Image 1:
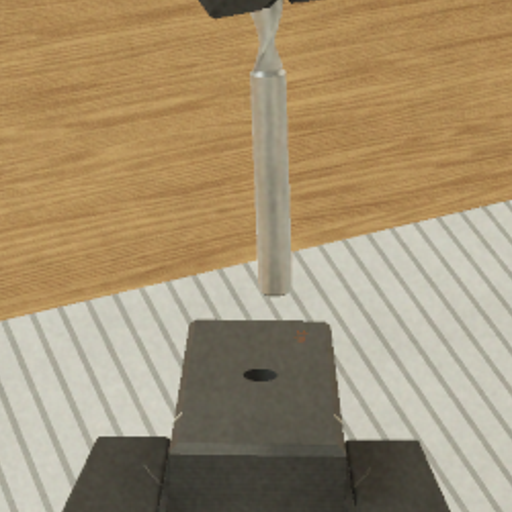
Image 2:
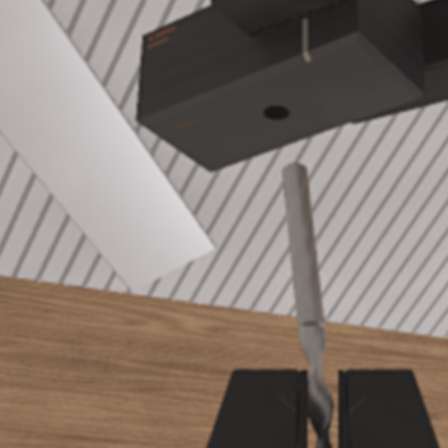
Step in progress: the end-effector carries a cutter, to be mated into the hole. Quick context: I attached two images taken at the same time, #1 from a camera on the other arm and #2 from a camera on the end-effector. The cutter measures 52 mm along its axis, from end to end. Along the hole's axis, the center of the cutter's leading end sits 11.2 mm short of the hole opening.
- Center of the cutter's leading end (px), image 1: (275, 291)
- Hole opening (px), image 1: (260, 375)
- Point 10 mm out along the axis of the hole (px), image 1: (261, 289)
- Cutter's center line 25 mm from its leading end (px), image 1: (267, 54)
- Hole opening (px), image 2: (276, 112)
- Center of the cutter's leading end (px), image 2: (294, 168)
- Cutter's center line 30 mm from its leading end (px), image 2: (316, 377)
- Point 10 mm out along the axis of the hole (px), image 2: (275, 174)
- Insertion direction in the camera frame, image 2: [0.02, -0.89, 0.46]
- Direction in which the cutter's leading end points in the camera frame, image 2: [-0.08, -0.88, 0.47]
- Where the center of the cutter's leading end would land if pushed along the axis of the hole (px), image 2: (295, 98)
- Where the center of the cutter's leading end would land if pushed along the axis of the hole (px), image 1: (274, 389)
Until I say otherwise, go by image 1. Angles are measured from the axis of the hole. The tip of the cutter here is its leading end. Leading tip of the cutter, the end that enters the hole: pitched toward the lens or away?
Away
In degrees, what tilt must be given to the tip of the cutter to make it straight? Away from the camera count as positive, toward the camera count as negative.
-5°
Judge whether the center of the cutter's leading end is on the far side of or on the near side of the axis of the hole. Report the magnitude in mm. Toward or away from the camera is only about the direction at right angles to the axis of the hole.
Near side, 4.2 mm
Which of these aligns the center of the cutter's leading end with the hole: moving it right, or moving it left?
Left
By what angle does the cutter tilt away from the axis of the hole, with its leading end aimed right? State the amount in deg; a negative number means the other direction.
3
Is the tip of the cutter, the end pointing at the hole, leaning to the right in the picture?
Yes
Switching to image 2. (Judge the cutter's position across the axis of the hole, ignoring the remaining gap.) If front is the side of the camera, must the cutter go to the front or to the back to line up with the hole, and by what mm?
To the back, 3.7 mm.
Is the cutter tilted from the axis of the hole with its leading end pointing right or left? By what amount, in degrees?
Left, 6°
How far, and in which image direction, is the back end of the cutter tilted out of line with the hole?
6° to the right
